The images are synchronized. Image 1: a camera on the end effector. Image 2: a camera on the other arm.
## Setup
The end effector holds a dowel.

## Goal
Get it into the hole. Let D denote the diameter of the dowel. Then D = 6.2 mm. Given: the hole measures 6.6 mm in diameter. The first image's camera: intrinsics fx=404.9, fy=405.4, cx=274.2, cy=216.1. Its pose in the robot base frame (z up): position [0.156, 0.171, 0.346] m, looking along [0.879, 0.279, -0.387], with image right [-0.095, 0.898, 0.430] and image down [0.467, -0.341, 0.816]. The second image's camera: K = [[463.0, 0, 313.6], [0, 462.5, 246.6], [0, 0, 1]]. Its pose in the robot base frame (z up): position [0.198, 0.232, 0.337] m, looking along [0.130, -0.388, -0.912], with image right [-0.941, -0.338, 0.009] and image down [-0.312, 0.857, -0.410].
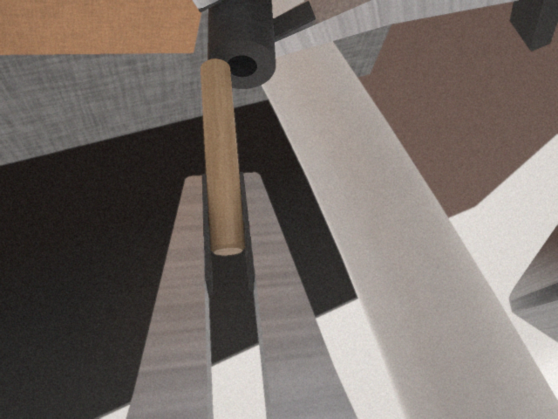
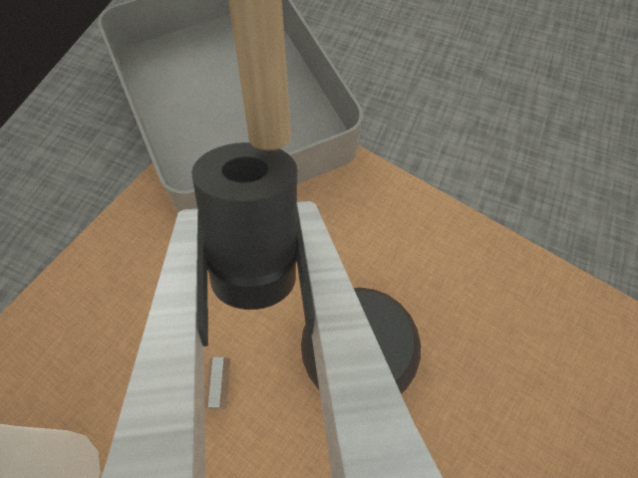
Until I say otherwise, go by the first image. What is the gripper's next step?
Swing the dowel's back end 3° to the left and 3° toward the viewer, pivoting on its tip. Move the dowel 0.6 cm to the right and 0.2 cm away from the viewer. Then guide it straight in.
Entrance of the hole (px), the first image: [242, 66]
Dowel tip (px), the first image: [215, 67]
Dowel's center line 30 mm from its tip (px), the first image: [224, 200]
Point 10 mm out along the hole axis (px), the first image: [242, 104]
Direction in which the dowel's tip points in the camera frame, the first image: [-0.11, -0.94, 0.32]
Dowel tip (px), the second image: [270, 141]
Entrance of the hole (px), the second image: [245, 169]
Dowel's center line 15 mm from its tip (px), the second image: [259, 36]
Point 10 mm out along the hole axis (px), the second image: [239, 102]
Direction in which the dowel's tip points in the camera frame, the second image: [0.03, 0.70, 0.71]
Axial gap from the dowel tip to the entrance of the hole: 0.2 cm
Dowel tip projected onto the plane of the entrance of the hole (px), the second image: [270, 151]
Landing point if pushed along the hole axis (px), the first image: [215, 60]
